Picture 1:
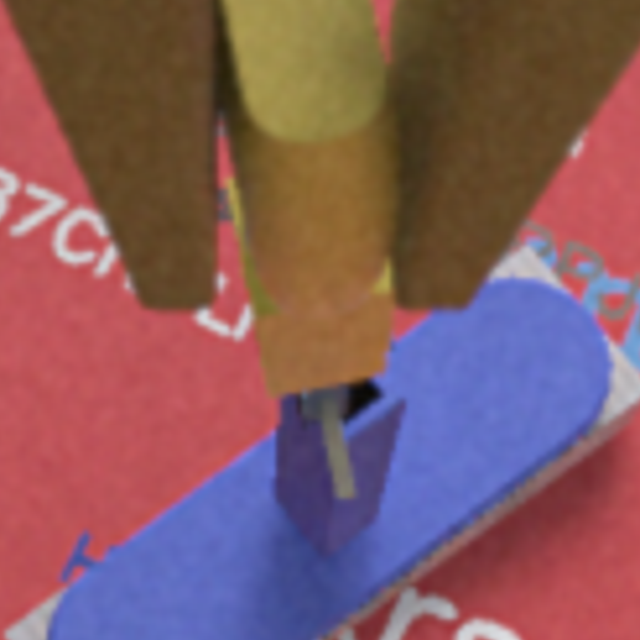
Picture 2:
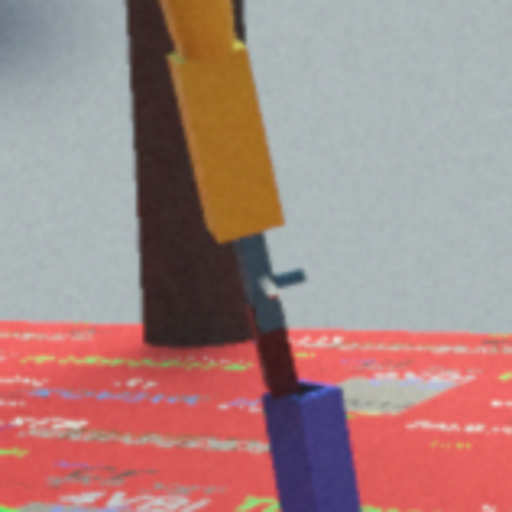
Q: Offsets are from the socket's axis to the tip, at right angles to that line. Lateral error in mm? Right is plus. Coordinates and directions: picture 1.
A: -2.2 mm
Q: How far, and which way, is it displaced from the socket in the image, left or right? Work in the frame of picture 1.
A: 2.2 mm left
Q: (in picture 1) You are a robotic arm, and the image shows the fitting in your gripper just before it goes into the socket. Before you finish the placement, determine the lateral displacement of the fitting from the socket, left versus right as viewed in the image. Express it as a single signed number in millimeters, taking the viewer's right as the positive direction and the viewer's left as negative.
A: -2.2 mm
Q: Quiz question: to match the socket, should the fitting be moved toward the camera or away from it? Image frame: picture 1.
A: Away from it
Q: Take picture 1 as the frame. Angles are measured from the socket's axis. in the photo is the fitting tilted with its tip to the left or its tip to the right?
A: right
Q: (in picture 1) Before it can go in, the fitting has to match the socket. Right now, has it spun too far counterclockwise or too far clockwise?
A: clockwise
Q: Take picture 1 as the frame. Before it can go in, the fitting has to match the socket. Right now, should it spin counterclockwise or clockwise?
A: counterclockwise
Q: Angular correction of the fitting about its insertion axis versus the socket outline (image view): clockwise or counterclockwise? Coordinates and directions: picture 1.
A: counterclockwise
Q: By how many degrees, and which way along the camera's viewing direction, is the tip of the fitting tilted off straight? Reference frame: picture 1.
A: 7.6° away from the camera
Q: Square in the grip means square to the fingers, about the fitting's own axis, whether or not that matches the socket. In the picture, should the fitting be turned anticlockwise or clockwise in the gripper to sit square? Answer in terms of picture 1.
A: clockwise
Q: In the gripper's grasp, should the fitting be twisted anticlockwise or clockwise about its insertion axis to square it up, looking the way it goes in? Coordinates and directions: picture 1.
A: Clockwise
